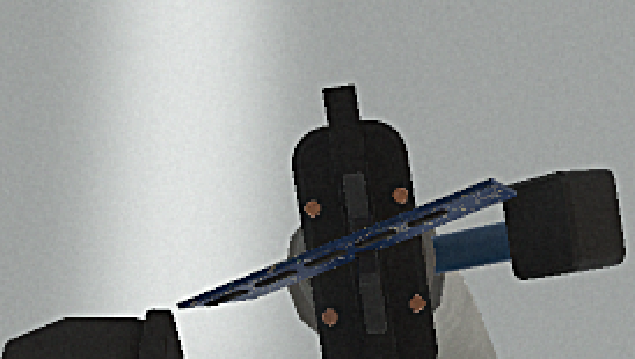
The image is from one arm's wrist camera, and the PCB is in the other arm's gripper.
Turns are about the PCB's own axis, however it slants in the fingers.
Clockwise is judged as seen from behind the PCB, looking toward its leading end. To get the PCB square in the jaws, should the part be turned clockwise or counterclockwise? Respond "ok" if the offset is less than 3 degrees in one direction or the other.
counterclockwise
